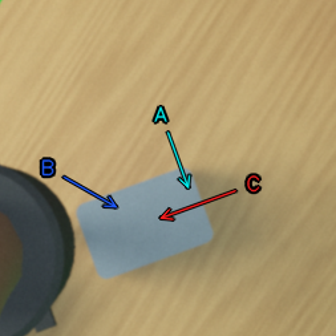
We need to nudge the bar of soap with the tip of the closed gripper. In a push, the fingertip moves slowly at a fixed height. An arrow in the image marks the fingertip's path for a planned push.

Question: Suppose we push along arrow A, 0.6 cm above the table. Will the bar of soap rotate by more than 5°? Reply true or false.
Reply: true
